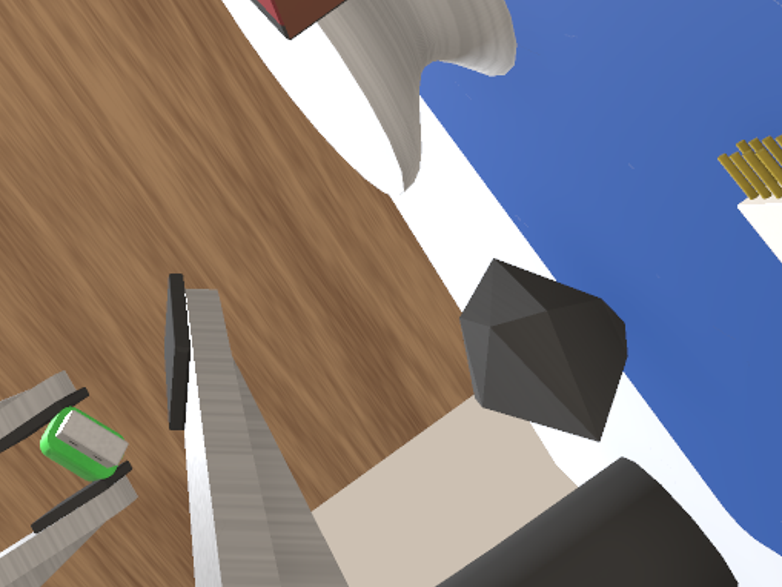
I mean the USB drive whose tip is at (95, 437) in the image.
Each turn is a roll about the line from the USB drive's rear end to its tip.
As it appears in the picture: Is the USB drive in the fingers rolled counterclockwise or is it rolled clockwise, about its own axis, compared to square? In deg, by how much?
Counterclockwise, 29 deg
